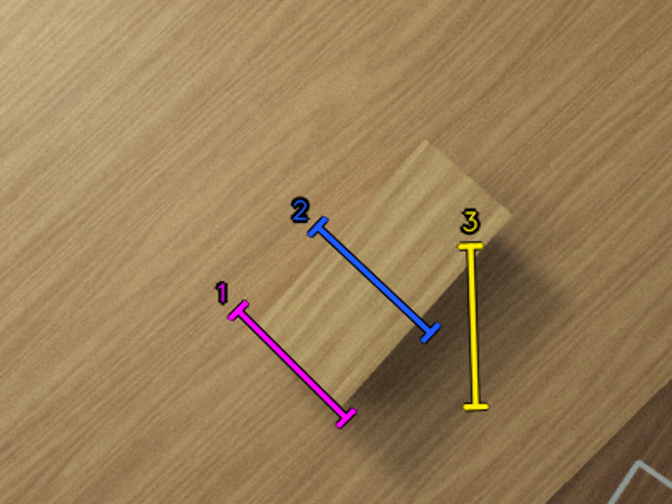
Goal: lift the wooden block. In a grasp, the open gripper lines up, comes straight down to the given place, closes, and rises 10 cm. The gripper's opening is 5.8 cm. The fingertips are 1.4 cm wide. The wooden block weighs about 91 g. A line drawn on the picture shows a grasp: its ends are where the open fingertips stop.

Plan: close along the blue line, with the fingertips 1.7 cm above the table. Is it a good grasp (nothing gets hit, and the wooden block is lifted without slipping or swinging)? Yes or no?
Yes
